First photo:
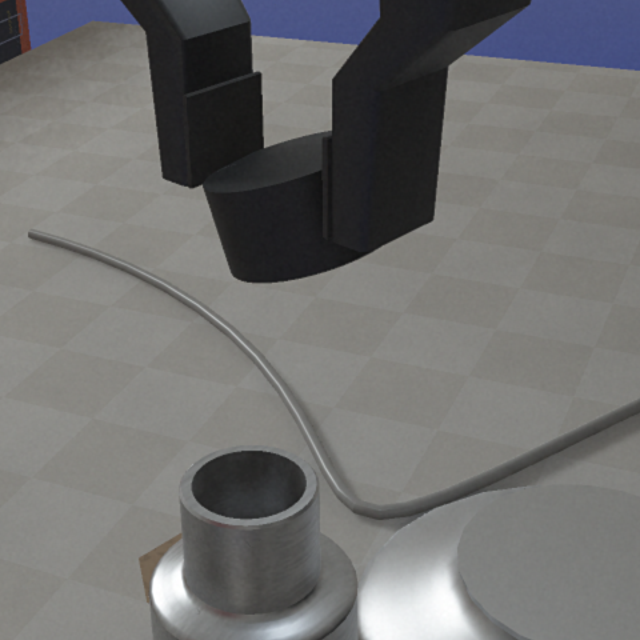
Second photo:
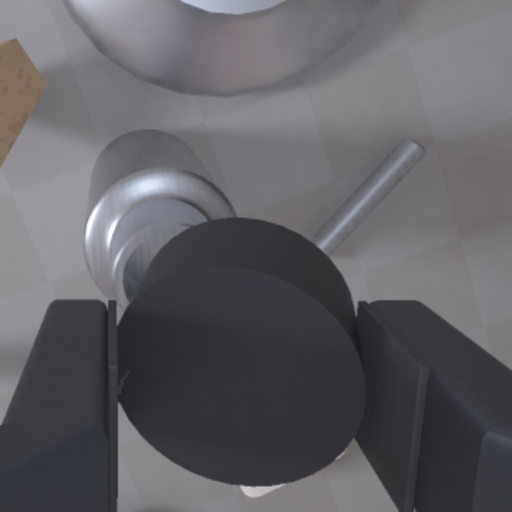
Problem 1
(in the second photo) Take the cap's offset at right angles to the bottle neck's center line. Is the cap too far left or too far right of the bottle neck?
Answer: right
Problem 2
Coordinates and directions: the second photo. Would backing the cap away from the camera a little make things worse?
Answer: No
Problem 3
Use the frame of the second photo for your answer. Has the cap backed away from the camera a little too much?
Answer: No
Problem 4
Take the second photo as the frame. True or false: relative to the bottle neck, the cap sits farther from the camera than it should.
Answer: False
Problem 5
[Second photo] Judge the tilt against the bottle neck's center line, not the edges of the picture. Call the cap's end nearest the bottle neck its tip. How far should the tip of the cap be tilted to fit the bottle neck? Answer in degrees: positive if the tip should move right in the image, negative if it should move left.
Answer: -17°
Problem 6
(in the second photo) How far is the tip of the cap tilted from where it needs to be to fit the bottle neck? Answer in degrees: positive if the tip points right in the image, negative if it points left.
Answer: +17°
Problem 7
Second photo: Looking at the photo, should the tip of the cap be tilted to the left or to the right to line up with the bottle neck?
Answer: To the left.
